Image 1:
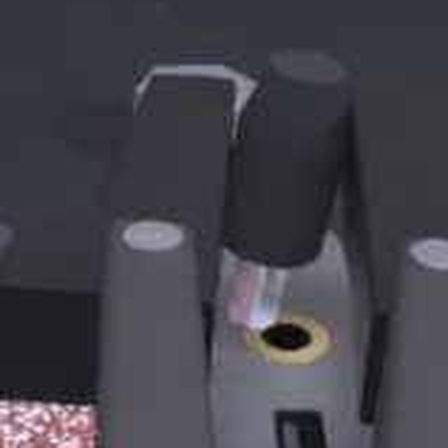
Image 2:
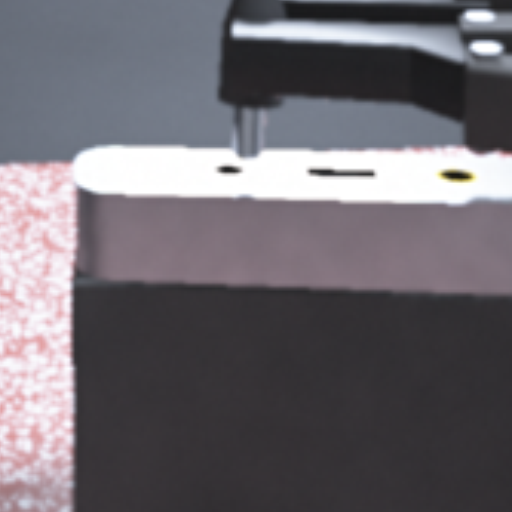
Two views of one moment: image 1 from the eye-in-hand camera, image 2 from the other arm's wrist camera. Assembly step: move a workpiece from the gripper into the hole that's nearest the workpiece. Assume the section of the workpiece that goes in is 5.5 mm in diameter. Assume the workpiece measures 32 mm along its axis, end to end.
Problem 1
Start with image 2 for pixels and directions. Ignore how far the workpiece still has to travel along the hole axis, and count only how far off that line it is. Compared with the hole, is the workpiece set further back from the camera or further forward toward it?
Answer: Further forward

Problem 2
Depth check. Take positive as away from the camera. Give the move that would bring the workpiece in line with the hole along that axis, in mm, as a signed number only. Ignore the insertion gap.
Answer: +4.5

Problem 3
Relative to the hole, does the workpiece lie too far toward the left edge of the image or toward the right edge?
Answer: It lies too far toward the right edge.

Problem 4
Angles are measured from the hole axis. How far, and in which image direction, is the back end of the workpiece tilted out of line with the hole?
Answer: 2.5° to the right

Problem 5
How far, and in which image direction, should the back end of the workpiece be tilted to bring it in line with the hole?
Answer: 2.5° to the left

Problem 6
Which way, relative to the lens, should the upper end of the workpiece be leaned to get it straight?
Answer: Toward the lens
